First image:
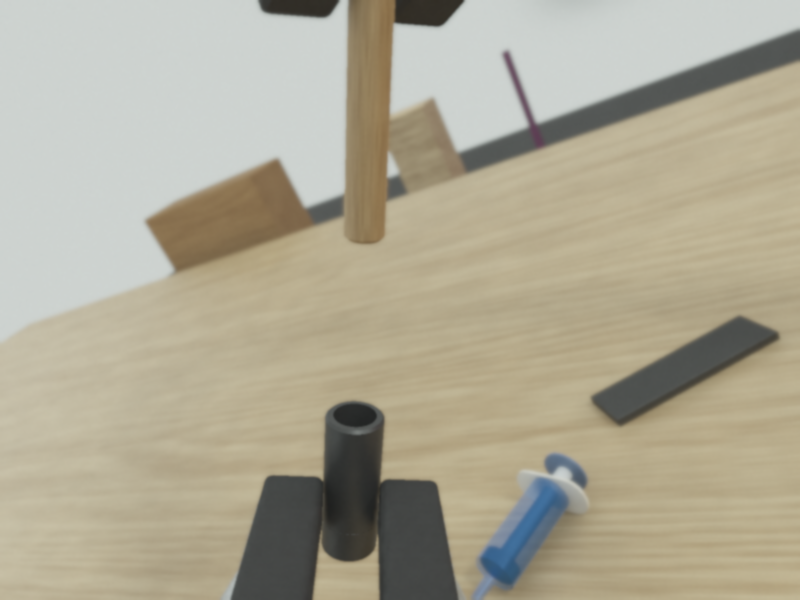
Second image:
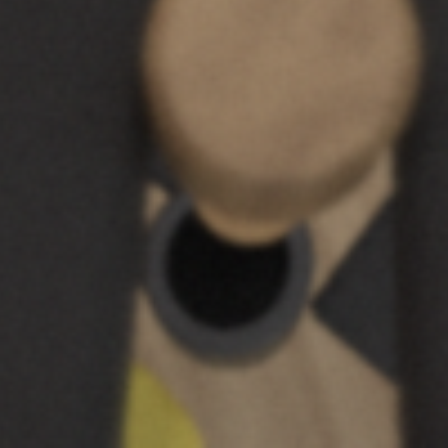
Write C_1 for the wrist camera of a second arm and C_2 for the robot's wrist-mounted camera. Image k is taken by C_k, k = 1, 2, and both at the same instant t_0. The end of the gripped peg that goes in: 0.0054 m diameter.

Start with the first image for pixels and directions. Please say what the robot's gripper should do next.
Move the gripped peg 2.3 mm further from the camera. Then guide it straight in.
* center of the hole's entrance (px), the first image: [355, 415]
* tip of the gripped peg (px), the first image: [364, 239]
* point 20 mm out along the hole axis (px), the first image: [361, 290]
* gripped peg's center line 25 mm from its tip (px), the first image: [370, 32]
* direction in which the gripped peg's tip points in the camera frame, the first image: [-0.05, 0.92, 0.39]
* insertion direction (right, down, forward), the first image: [-0.07, 0.92, 0.38]
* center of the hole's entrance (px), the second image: [227, 262]
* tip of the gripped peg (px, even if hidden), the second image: [253, 176]
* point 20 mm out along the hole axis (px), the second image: [223, 234]
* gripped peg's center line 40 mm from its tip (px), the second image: [280, 63]
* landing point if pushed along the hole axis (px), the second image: [254, 223]
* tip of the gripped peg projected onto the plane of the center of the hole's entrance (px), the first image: [355, 423]
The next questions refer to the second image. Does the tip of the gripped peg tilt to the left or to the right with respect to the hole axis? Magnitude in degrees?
left, 1°
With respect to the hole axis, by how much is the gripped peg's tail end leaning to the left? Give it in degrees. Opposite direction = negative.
-1
